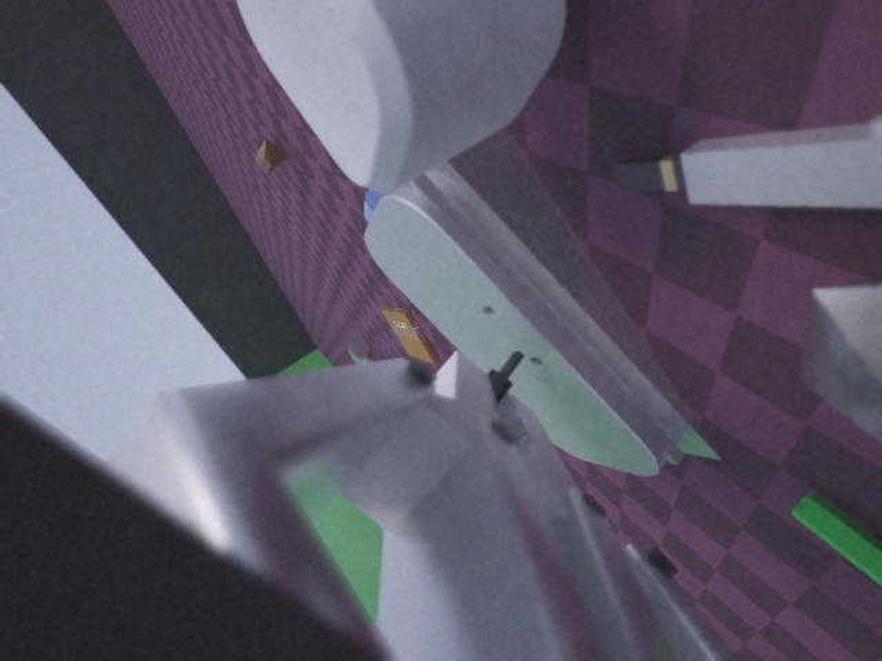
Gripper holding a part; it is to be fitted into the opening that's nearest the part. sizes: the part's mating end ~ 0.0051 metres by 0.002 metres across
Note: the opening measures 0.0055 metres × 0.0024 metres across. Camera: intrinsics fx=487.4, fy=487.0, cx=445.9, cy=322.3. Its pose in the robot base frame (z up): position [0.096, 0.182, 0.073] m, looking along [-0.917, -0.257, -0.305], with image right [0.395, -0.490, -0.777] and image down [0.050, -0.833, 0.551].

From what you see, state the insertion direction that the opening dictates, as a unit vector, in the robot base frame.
[-0.04, 0.18, -0.98]

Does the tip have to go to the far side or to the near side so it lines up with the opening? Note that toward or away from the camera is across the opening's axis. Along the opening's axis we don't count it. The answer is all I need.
far side

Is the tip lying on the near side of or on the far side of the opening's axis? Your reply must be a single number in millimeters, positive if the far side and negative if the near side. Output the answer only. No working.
-4.7

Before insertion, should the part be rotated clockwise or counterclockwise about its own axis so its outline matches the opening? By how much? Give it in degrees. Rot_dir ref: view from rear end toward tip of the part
Unclear from this view: somewhere between 19 degrees clockwise and 13 degrees counterclockwise. I'd look again from closer, or from another side.

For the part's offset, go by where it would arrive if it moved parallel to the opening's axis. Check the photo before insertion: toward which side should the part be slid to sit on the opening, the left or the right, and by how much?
The right, 4.5 mm

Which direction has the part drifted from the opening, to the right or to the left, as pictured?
It has drifted to the left.

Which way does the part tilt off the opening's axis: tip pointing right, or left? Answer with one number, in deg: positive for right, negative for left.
-4

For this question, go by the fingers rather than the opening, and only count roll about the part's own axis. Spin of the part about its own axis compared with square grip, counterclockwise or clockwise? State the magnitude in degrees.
Unclear from this view: probably between 9 degrees clockwise and 23 degrees counterclockwise. I'd look again from closer, or from another side.

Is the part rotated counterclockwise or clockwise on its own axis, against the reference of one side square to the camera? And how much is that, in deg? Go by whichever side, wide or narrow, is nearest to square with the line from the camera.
Hard to tell from this view: somewhere between 41 degrees clockwise and 9 degrees clockwise. I'd look again from closer, or from another side.

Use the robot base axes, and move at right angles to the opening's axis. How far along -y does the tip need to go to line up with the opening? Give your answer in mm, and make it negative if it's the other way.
+6.1

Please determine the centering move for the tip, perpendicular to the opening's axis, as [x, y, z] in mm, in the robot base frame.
[-1.9, -6.1, -1.0]

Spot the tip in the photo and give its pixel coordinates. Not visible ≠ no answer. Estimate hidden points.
(519, 353)

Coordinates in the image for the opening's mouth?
(536, 360)

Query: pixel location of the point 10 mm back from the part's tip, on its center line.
(496, 384)

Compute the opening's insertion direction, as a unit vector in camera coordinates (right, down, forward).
[0.66, -0.69, 0.29]

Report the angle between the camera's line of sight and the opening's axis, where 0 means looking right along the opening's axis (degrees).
70 degrees

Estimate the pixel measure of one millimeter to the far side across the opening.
1.3

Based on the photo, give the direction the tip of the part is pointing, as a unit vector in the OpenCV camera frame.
[0.61, -0.78, 0.18]

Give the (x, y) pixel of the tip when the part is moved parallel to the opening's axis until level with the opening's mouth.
(526, 344)
